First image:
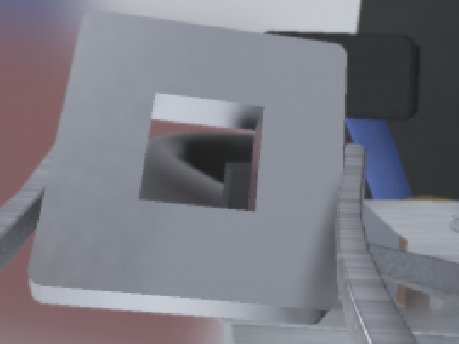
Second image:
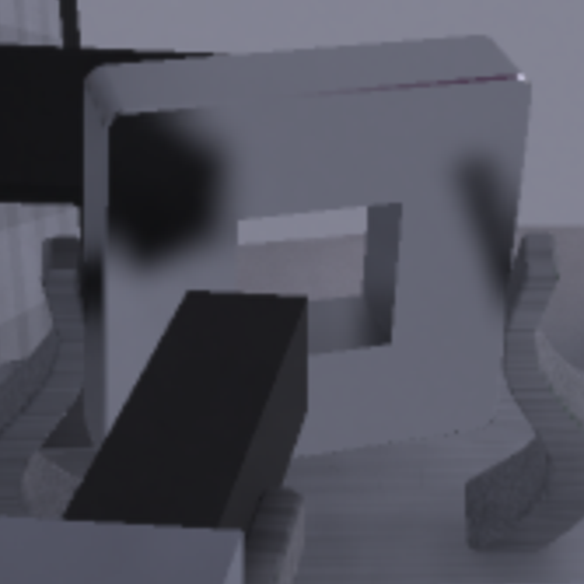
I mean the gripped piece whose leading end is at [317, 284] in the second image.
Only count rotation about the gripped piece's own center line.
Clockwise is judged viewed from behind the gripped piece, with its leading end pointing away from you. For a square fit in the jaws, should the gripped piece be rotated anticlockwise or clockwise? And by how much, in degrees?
Clockwise, 2°
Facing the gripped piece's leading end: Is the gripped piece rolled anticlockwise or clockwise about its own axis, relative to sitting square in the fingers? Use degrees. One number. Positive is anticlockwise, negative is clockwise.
-2
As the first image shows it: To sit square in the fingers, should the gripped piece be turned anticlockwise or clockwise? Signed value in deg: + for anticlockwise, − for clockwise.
-2
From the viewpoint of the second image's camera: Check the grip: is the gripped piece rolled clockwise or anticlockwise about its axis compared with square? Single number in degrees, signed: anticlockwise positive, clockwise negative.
-2
